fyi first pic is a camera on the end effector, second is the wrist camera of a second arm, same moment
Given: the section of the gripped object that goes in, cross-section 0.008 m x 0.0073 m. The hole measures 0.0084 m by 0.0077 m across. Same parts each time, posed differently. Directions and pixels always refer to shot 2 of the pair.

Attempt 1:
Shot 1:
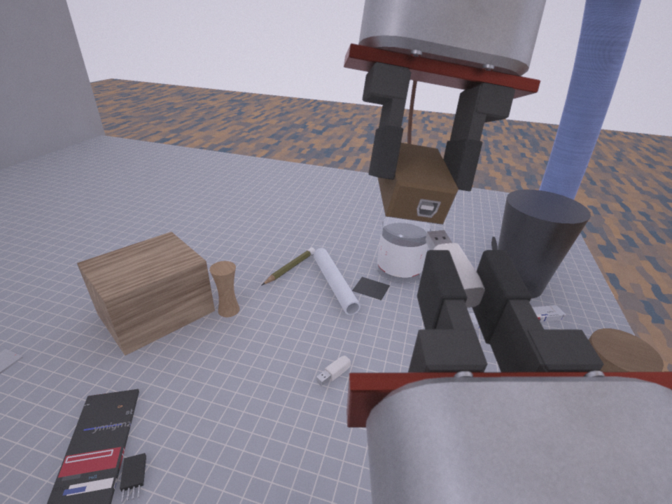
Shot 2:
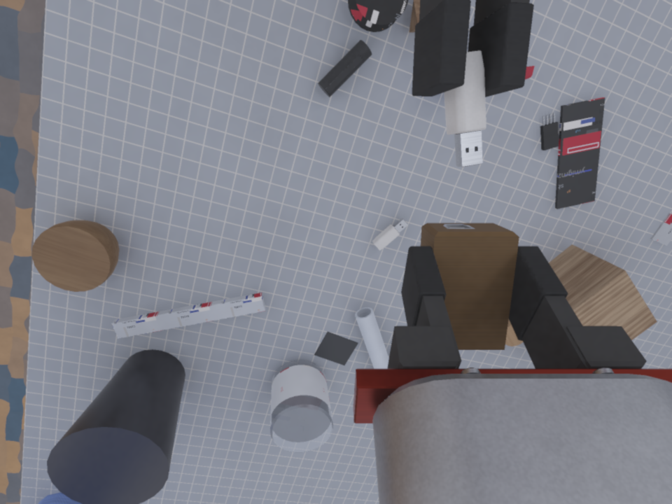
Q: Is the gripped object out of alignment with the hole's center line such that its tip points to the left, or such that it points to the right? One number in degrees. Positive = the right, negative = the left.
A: 8
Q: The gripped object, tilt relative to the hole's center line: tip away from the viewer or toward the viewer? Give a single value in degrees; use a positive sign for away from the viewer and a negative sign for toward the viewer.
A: 4

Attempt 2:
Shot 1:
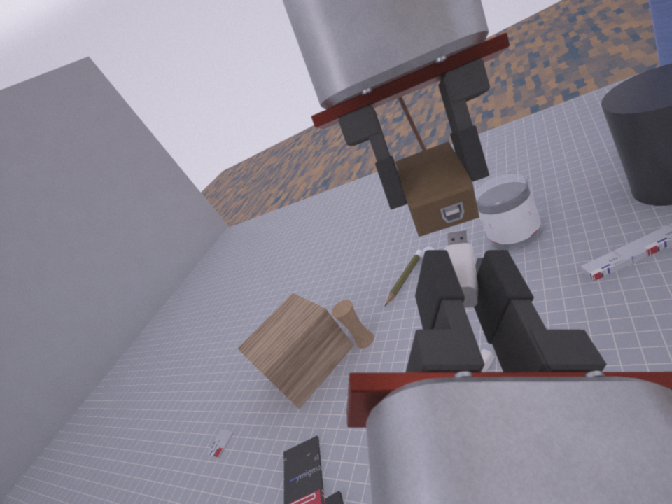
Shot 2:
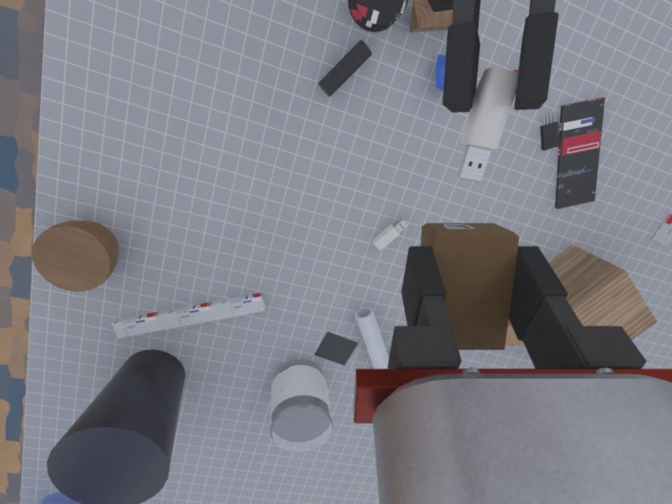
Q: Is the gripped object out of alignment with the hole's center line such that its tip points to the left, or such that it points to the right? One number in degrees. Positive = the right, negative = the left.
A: -12
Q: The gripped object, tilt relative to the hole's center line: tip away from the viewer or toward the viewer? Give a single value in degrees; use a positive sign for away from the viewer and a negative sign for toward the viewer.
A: 1

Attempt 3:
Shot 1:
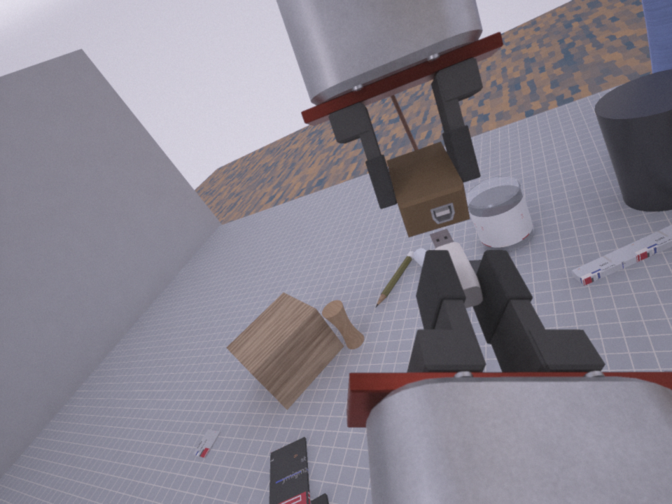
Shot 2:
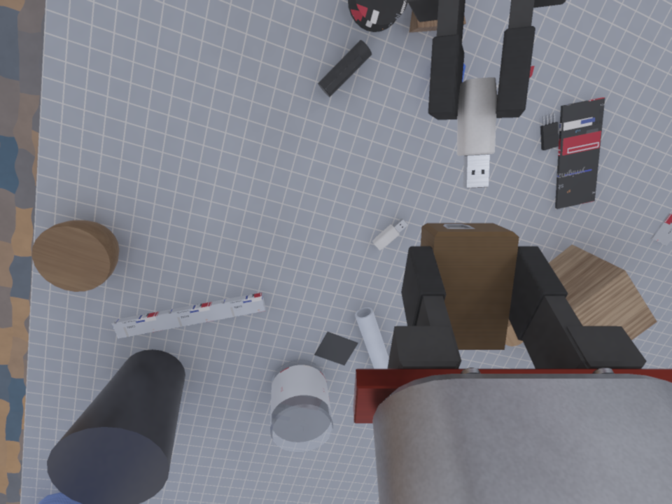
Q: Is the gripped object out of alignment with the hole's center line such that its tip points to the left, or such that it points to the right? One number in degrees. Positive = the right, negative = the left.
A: 3

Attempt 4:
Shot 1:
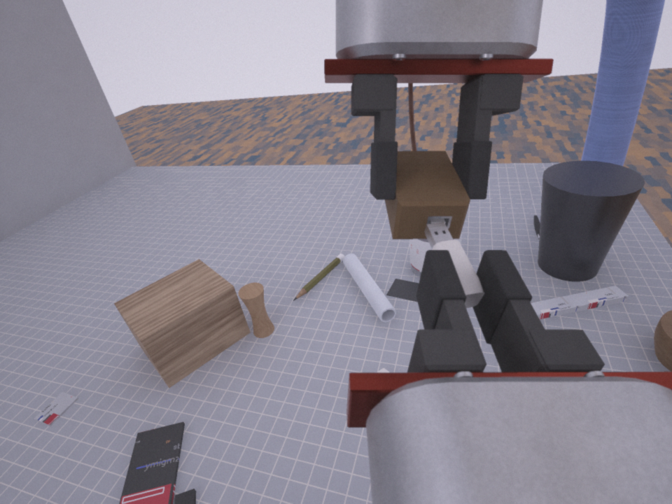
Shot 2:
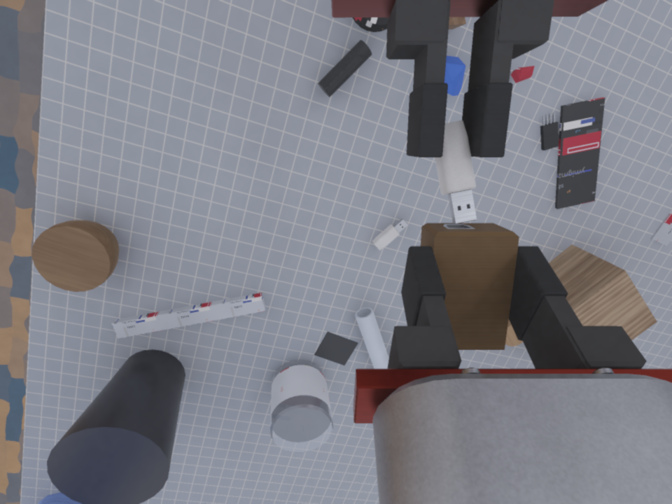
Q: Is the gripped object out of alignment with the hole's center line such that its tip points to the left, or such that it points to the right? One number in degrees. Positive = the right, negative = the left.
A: 14
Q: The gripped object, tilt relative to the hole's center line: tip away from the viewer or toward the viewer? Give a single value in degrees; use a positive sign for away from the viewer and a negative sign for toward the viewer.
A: -7
